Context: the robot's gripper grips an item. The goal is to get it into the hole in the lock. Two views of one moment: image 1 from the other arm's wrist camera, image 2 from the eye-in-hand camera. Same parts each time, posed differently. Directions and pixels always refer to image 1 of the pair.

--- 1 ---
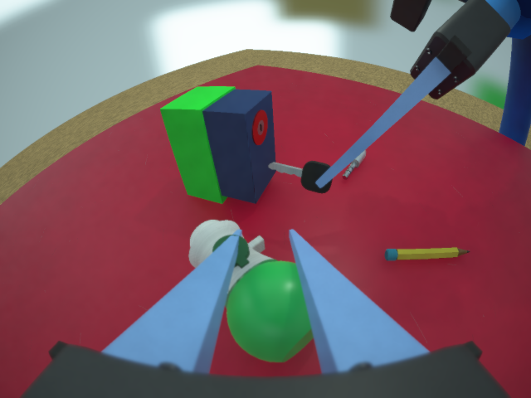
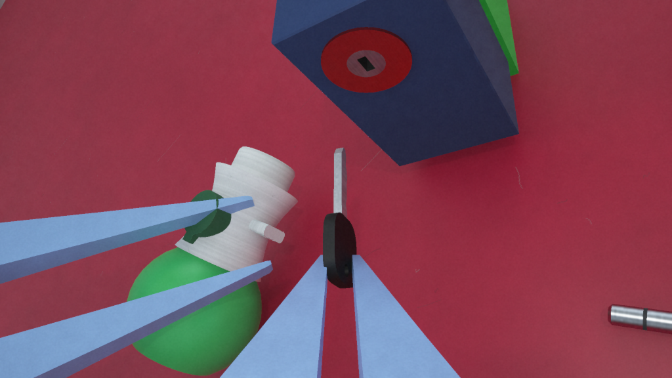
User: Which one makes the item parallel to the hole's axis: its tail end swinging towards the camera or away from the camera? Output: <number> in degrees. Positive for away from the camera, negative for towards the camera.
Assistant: -2
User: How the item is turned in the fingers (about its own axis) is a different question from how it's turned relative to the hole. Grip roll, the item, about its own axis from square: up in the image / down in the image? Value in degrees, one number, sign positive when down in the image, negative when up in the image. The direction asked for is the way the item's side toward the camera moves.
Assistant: +19
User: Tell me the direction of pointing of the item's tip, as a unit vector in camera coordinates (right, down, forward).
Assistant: [-0.93, -0.26, 0.28]
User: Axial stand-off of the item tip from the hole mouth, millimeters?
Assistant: 14.1 mm

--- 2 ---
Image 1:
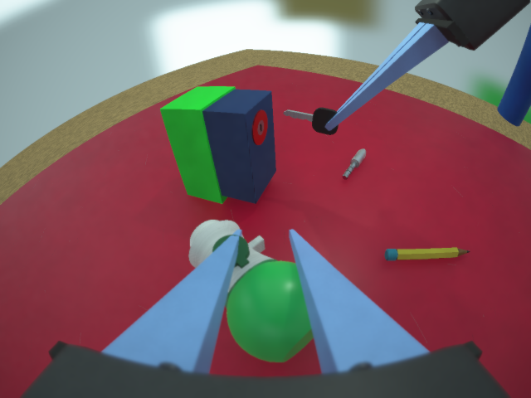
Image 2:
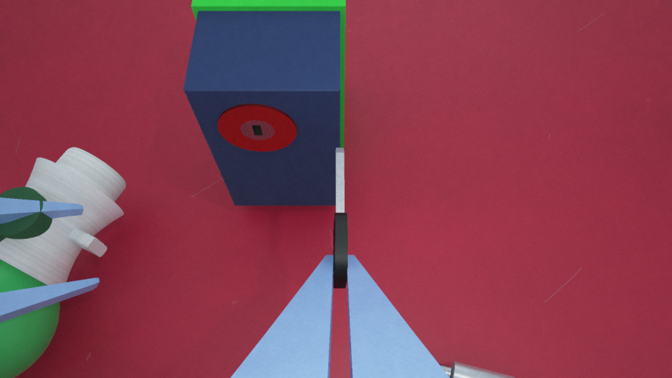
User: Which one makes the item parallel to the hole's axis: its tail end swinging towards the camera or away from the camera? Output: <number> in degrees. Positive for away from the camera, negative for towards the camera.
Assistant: -2
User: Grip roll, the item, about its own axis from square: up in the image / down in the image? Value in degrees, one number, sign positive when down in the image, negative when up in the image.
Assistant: -2
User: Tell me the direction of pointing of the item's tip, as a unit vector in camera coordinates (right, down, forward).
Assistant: [-0.92, -0.27, 0.27]
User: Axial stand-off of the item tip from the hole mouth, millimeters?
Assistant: 8.9 mm

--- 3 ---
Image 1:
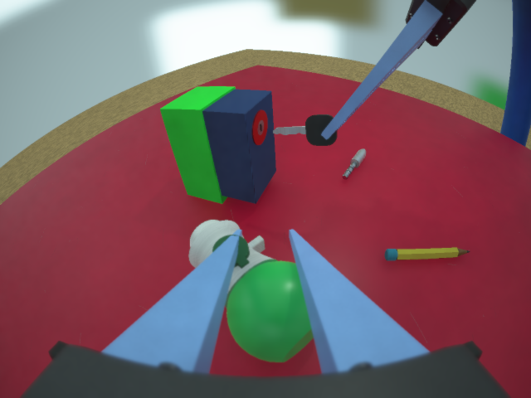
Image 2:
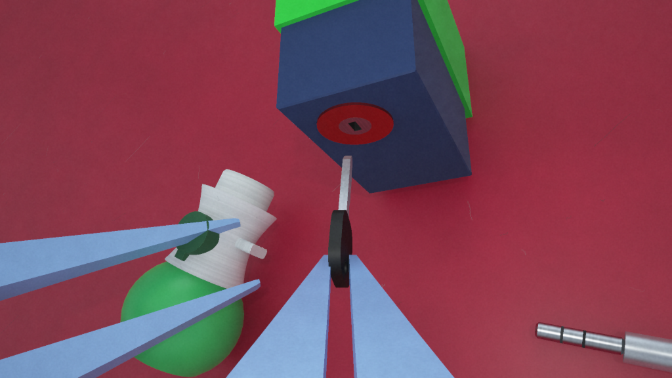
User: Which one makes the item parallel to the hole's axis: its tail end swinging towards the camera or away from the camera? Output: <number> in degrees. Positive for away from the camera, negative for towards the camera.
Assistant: +5
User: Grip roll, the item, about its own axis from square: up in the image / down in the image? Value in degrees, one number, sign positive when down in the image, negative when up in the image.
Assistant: +9
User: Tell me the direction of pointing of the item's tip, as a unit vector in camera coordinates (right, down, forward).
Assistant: [-0.90, -0.07, 0.44]
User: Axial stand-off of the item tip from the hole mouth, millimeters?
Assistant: 11.9 mm
